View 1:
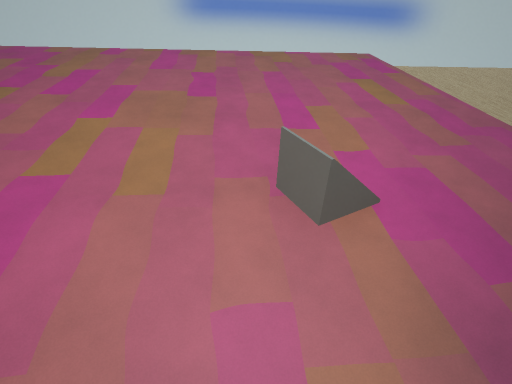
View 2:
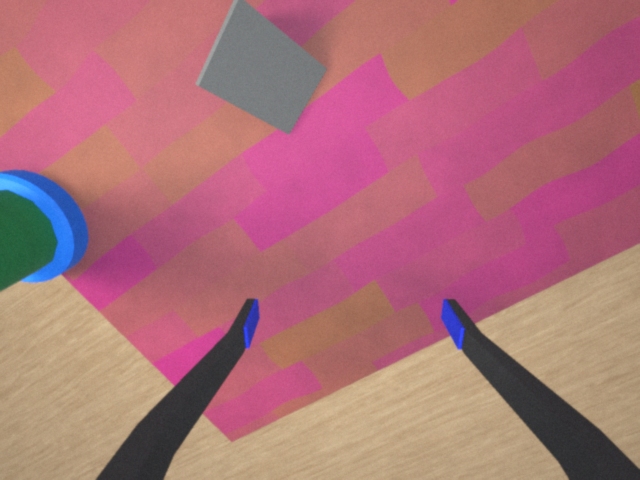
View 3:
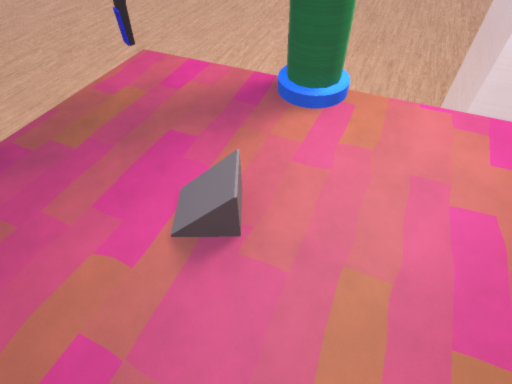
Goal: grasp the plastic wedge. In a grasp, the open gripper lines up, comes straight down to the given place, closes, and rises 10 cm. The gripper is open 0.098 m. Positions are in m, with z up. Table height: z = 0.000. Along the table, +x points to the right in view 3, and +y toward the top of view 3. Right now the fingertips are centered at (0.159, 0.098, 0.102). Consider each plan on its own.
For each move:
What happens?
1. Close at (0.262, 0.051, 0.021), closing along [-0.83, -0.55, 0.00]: It slips out of the fingers as they lift.
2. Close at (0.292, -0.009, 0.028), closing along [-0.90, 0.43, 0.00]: It slips out of the fingers as they lift.
